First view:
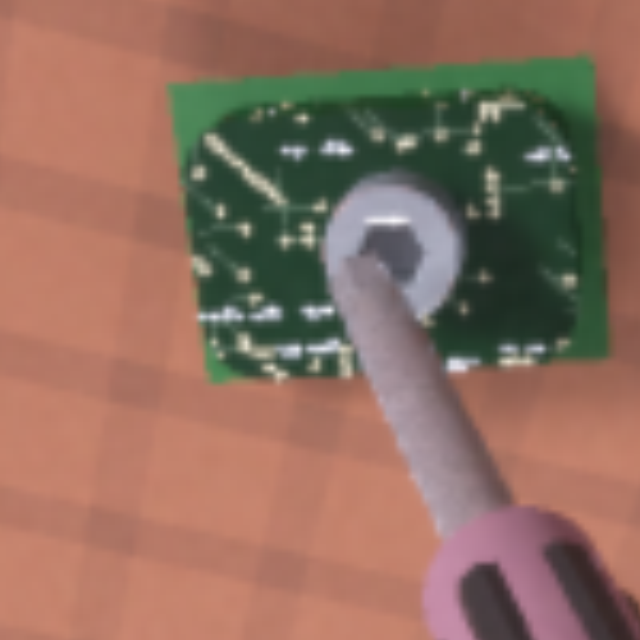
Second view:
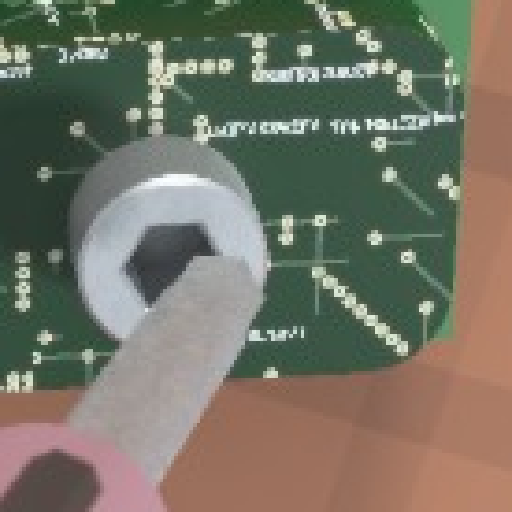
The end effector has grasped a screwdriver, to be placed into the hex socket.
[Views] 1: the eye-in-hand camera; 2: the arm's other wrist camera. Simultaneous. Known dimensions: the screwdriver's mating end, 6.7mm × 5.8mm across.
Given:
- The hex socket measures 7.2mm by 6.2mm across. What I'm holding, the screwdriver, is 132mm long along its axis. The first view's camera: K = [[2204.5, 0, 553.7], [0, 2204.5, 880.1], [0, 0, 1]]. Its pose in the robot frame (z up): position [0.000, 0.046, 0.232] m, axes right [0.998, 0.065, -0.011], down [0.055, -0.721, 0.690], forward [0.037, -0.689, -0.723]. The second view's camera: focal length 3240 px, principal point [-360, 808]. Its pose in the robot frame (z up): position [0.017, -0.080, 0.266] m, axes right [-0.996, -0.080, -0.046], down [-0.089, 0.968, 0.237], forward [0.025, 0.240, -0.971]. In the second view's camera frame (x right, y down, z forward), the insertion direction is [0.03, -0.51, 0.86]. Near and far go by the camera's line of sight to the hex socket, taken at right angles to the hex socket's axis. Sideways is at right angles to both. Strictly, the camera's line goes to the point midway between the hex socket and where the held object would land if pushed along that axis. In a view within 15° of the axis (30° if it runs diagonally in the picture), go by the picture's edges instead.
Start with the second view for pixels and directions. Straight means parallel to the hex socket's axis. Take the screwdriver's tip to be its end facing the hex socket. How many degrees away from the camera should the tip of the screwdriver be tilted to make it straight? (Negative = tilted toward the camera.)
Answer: -15°
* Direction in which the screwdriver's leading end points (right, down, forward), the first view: [-0.24, -0.57, 0.79]
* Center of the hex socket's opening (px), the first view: [391, 254]
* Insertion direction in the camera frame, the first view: [0.03, -0.45, 0.89]
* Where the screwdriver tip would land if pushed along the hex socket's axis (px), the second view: [205, 254]
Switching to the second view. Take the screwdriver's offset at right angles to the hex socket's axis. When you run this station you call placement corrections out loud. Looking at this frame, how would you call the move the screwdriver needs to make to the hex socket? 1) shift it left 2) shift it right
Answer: 1
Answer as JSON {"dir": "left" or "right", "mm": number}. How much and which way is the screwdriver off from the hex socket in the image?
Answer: {"dir": "right", "mm": 2.5}
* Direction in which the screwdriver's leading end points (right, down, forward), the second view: [0.30, -0.35, 0.89]
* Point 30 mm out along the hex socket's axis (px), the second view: [226, 439]
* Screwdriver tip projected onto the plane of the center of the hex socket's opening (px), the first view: [369, 265]
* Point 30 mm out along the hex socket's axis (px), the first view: [358, 318]
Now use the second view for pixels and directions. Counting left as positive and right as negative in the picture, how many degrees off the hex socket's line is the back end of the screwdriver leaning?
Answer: 11°
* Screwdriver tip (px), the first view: [361, 281]
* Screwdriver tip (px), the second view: [219, 295]
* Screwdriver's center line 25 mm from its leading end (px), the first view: [409, 379]
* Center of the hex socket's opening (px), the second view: [173, 268]
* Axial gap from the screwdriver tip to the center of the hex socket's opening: 7.9 mm
